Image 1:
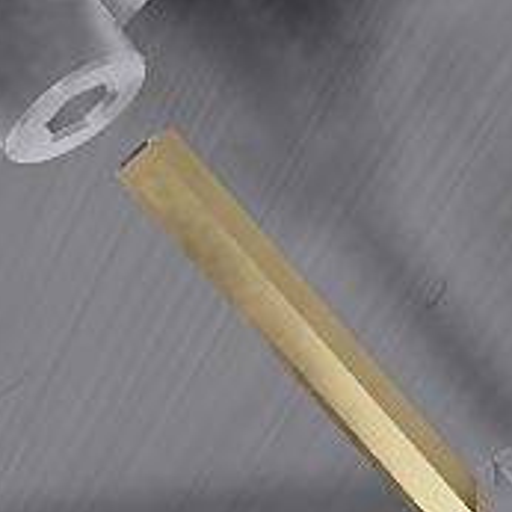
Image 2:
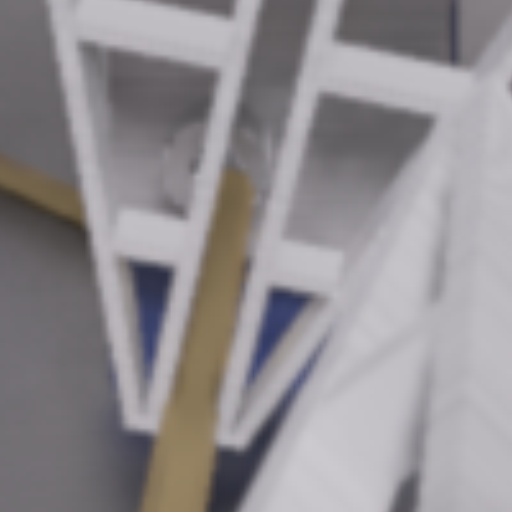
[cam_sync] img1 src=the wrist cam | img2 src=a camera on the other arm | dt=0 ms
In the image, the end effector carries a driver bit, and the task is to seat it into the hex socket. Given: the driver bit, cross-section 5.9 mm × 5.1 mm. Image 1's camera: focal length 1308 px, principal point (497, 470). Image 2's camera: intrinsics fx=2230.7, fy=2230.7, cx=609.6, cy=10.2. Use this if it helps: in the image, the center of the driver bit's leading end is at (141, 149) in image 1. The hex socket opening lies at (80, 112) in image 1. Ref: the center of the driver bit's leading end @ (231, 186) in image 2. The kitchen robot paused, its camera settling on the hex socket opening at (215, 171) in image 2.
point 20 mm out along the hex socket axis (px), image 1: (241, 318)
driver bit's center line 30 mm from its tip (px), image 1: (395, 439)
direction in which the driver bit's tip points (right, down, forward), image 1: [-0.63, -0.74, -0.25]
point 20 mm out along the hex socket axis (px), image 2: (203, 235)
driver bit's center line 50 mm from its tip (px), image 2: (182, 459)
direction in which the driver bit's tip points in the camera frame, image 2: [-0.05, -0.47, 0.88]
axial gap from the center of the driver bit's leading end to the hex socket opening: 5.4 mm
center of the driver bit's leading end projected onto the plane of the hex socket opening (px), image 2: (234, 170)
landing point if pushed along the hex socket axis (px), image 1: (97, 92)

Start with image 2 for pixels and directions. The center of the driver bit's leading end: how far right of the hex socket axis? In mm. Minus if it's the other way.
2.2

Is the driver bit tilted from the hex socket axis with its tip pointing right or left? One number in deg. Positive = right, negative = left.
0

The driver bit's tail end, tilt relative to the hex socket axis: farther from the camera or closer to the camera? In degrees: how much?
farther, 12°
